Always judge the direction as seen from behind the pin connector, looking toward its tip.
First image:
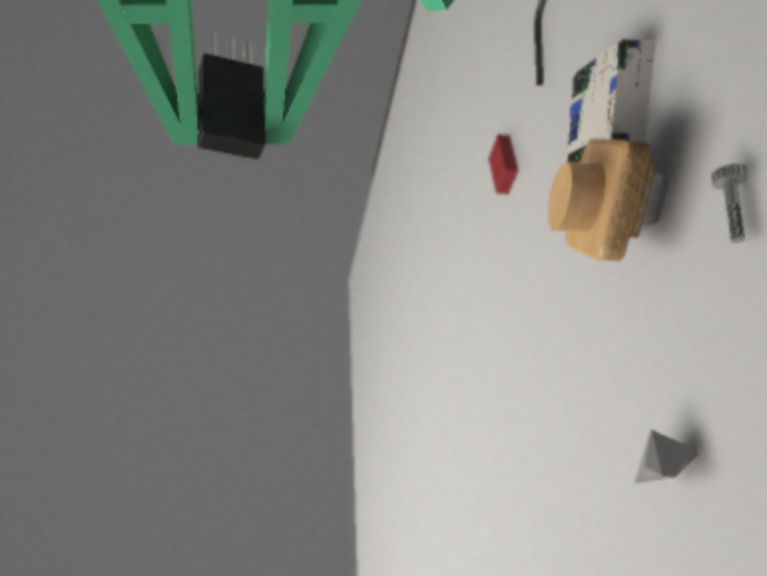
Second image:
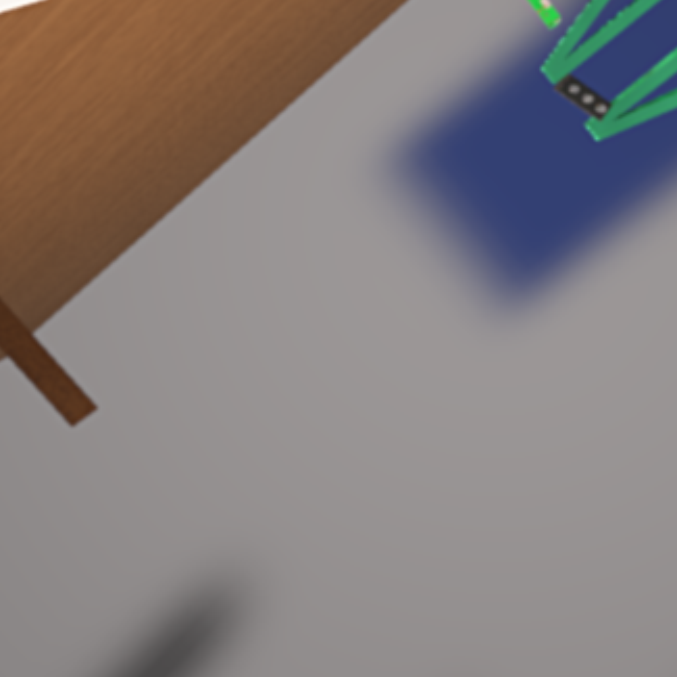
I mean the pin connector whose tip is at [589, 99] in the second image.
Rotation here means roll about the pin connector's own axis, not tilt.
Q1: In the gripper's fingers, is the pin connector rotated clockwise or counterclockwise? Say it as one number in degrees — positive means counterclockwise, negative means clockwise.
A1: -16.1
